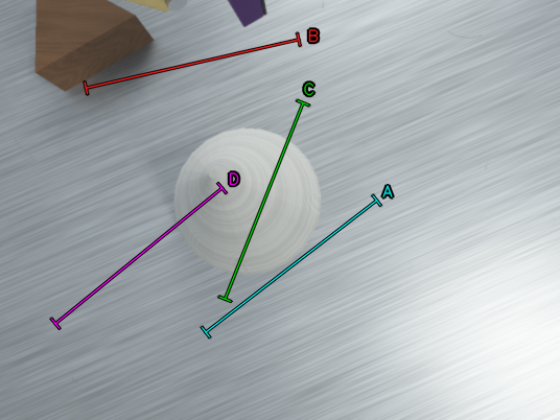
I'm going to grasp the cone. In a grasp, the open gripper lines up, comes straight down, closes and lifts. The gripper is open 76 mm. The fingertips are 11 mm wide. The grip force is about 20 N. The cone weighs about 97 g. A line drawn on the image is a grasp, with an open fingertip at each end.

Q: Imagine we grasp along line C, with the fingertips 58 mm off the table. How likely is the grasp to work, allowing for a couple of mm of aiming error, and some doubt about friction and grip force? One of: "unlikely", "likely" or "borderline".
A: unlikely
